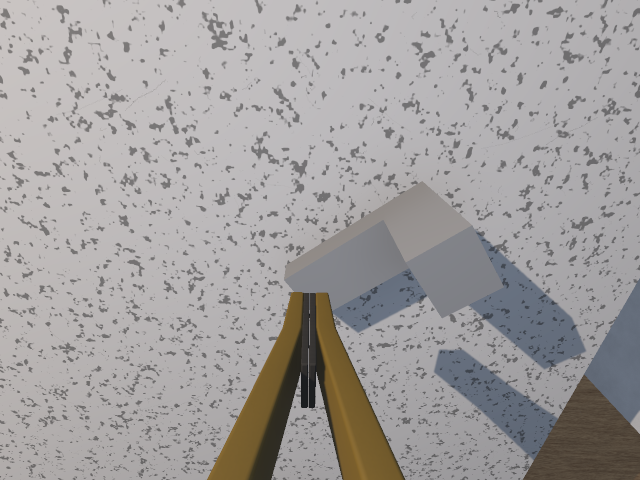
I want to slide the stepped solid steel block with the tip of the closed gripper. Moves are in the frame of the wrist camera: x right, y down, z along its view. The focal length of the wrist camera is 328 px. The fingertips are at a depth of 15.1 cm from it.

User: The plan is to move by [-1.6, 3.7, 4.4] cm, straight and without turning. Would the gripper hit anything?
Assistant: No

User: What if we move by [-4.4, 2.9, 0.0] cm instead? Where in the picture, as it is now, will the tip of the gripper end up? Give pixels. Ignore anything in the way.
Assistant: [213, 373]

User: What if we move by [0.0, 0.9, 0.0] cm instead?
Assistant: [308, 330]

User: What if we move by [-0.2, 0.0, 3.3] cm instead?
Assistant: [307, 299]

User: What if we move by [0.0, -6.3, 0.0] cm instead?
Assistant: [309, 175]
